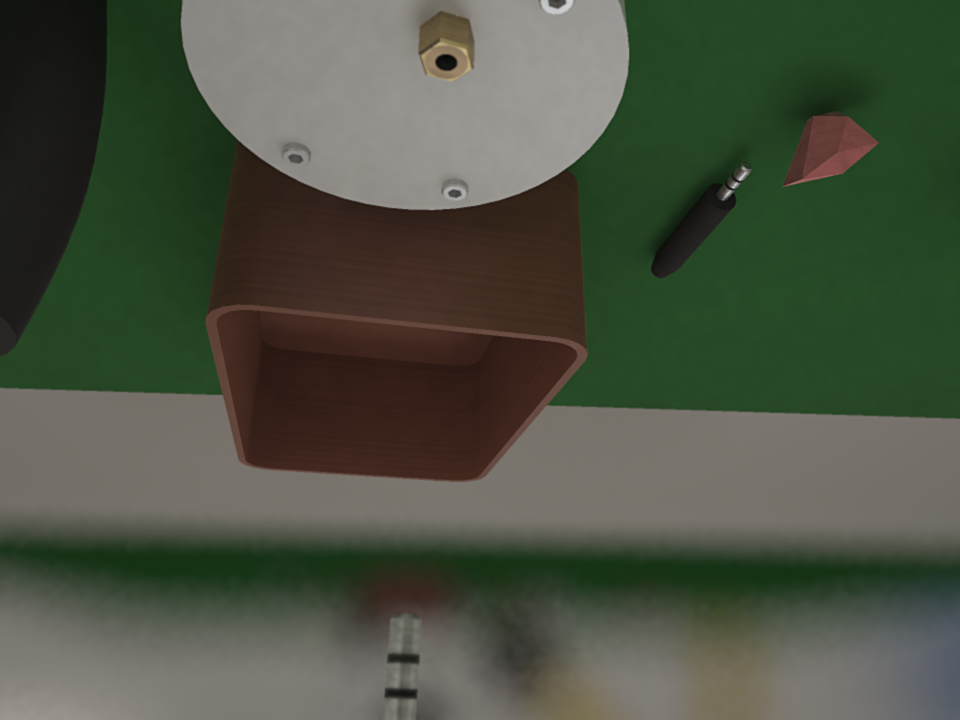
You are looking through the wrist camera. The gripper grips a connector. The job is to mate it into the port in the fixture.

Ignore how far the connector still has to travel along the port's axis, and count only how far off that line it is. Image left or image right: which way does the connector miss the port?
Image left
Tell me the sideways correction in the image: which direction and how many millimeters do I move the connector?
Right, 2 mm
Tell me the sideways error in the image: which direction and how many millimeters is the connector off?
Left, 2 mm
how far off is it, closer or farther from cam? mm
closer, 2 mm
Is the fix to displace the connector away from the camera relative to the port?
Yes
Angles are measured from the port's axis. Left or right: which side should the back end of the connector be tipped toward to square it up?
Right
